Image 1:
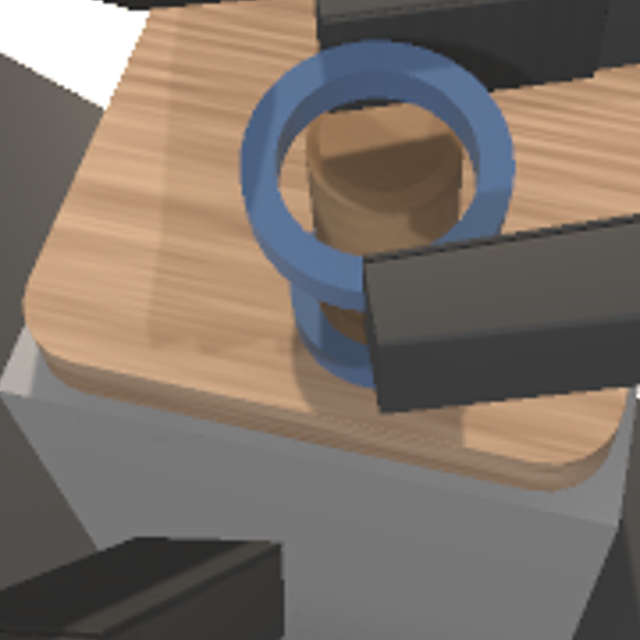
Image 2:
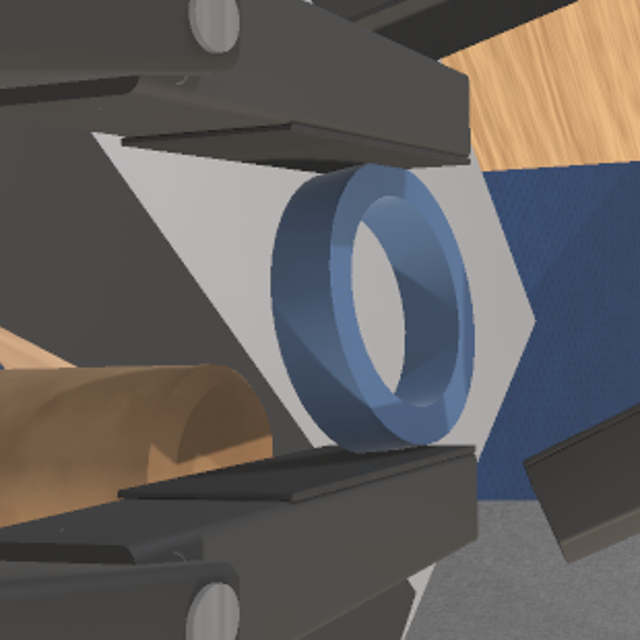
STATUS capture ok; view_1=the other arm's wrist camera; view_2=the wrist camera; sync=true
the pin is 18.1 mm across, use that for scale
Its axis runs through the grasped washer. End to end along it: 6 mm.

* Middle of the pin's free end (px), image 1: (384, 135)
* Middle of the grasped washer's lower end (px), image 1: (377, 185)
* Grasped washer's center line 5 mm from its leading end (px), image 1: (378, 165)
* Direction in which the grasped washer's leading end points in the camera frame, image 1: [-0.06, 0.45, 0.89]
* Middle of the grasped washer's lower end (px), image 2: (352, 311)
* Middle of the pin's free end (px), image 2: (227, 462)
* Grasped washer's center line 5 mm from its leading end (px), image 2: (399, 302)
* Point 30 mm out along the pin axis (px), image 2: (525, 463)
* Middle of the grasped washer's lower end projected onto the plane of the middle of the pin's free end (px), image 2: (244, 315)
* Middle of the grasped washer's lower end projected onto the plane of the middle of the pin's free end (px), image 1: (379, 243)
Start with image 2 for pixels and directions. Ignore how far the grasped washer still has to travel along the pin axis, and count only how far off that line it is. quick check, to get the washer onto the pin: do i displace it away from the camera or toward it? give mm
toward the camera, 2 mm
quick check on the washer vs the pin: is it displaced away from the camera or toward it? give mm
away from the camera, 2 mm
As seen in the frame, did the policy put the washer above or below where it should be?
Above
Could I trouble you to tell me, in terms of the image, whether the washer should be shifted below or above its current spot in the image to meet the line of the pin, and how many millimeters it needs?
Below, 14 mm
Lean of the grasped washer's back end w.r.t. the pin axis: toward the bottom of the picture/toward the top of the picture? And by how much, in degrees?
9° up
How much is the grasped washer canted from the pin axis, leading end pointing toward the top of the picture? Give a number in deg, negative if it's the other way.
-9
